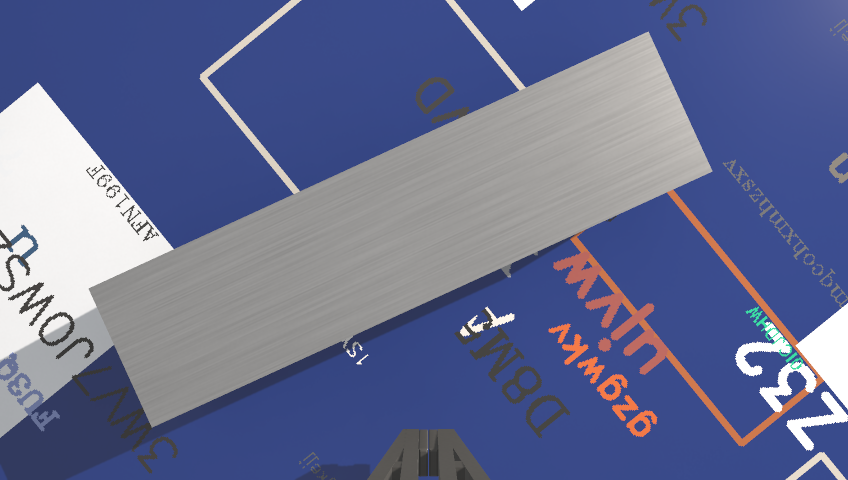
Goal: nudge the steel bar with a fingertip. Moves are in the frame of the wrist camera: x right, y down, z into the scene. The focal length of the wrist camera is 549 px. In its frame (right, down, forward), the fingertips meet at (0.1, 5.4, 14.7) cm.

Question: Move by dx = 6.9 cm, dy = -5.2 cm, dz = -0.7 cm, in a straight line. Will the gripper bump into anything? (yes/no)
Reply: no

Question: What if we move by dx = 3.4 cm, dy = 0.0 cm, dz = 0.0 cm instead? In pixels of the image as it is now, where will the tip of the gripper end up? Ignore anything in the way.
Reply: (555, 441)

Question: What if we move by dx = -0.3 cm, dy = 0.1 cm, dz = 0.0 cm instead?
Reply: (417, 445)

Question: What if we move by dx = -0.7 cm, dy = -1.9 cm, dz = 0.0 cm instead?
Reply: (402, 370)

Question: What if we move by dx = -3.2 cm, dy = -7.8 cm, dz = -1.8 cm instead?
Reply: (292, 134)

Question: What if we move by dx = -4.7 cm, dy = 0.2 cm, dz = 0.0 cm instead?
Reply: (253, 450)

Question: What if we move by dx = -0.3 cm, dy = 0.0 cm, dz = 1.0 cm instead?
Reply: (417, 429)
